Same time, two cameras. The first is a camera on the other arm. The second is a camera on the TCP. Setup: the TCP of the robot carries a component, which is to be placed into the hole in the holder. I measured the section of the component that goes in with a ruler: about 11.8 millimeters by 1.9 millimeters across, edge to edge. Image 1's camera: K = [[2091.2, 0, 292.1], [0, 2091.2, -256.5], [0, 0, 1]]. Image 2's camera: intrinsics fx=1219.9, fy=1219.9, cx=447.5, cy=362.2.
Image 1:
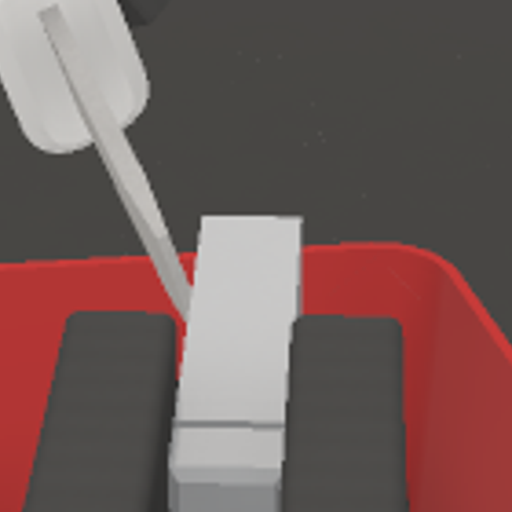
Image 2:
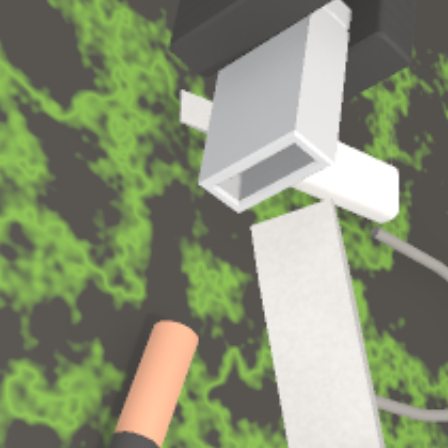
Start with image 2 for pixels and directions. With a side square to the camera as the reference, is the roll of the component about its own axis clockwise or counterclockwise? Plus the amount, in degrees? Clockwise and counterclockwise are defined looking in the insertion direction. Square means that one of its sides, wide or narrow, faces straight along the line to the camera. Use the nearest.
Counterclockwise, 21°
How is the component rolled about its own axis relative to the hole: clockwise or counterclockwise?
Clockwise
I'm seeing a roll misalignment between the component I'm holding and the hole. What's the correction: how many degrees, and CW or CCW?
17° CCW
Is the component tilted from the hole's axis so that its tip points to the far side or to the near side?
Near side
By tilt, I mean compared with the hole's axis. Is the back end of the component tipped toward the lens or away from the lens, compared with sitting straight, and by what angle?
Away from the lens, 14°
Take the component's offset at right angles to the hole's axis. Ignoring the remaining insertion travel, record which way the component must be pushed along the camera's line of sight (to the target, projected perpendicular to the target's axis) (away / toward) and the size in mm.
Toward, 3.7 mm
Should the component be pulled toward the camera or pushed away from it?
pulled
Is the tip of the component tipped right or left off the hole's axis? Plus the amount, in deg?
Left, 17°
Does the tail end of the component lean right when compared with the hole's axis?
Yes
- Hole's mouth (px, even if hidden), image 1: [253, 310]
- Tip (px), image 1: [185, 292]
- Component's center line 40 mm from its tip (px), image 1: [64, 51]
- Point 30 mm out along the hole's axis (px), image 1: [271, 111]
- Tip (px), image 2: [291, 213]
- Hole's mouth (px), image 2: [265, 175]
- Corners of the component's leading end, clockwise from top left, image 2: [250, 226], [330, 198], [333, 200], [253, 228]
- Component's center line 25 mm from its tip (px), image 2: [326, 395]
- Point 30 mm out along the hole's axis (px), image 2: [236, 373]
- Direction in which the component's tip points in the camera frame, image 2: [-0.21, -0.94, 0.27]
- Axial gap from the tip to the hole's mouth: 2.5 mm
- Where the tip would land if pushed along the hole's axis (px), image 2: [293, 198]
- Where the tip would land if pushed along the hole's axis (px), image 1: [182, 311]
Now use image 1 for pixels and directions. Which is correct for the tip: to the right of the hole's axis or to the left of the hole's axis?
Left
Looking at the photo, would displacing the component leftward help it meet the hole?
No
